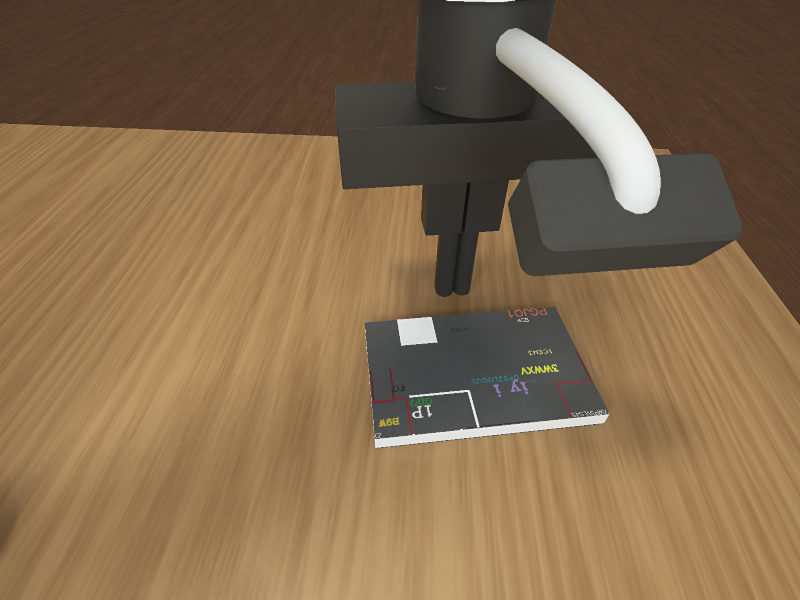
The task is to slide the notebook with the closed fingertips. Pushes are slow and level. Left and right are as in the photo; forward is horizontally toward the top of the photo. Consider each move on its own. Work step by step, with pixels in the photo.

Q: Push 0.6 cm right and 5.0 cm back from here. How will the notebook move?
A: Center of mass: (475, 369)
Path: (451, 289) to (467, 342)
The line of the push goes through the center of mass.
That leaves almost no lever to turn it.
Answer: It slides along with almost no turn.

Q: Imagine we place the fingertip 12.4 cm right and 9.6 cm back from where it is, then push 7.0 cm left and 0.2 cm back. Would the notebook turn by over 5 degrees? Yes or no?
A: Center of mass: (475, 369)
Path: (679, 404) to (558, 407)
Looking along the push, its line passes 2.8 cm left of the center of mass.
Pushing on the left turns it clockwise.
Answer: Yes

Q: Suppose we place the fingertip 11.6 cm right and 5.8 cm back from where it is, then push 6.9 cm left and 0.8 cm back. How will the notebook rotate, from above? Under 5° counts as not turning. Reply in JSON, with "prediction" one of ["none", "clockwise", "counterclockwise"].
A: Center of mass: (475, 369)
Path: (641, 352) to (535, 363)
Looking along the push, its line passes 0.1 cm right of the center of mass.
That leaves almost no lever to turn it.
Answer: {"prediction": "none"}

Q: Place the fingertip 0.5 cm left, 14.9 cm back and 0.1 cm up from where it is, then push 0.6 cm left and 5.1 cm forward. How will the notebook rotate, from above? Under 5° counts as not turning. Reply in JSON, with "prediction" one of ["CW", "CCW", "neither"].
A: Center of mass: (475, 369)
Path: (465, 495) to (445, 405)
Looking along the push, its line passes 2.3 cm left of the center of mass.
Pushing on the left turns it clockwise.
Answer: {"prediction": "CW"}

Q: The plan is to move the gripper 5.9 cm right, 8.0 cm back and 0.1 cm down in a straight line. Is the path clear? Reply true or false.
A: Path of the gripper's tip: (451, 289) to (560, 381)
Height above the table: 0.6 cm to 0.5 cm
After 2.7 cm, a finger hits the notebook at (471, 318).
Answer: false

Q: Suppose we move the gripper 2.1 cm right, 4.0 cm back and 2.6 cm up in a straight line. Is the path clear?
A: Path of the gripper's tip: (451, 289) to (494, 303)
Height above the table: 0.6 cm to 3.2 cm
Nothing is in the way.
Answer: Yes.
